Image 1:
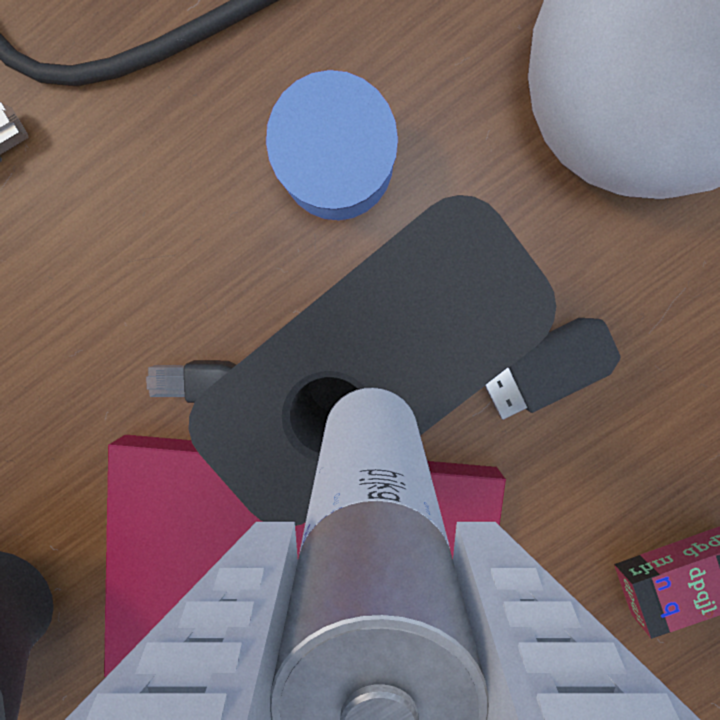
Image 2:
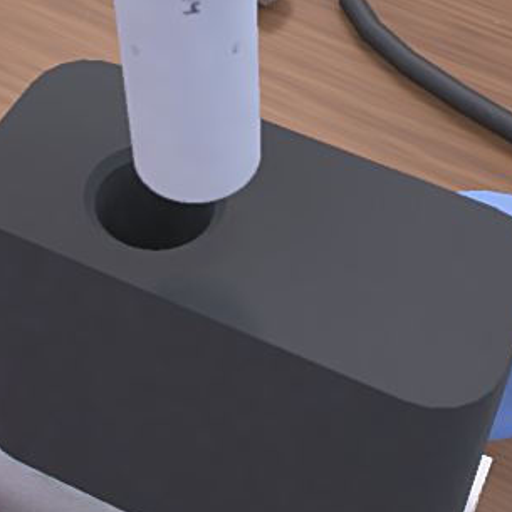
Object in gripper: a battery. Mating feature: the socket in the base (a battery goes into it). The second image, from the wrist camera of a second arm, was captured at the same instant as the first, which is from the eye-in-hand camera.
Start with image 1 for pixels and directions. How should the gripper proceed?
Swing the battery's back end 6 degrees toward the top of the picture, pivoting on its tip. Shift the battery 10 mm to the left and 2 mm toward the bottom of the picture. Then slide it straight in.
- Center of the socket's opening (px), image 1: (329, 417)
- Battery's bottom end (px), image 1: (371, 431)
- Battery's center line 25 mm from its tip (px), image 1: (373, 489)
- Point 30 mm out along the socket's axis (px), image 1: (318, 457)
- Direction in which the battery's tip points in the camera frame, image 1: [0.00, -0.25, 0.97]
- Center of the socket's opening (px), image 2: (155, 196)
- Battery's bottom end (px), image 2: (197, 154)
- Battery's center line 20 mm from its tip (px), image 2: (190, 59)
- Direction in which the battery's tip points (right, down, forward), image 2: [0.04, 0.68, 0.73]
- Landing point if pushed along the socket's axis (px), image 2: (192, 237)
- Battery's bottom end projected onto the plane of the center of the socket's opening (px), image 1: (370, 410)
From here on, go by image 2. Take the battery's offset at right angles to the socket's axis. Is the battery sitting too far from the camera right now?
No
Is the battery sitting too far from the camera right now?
No
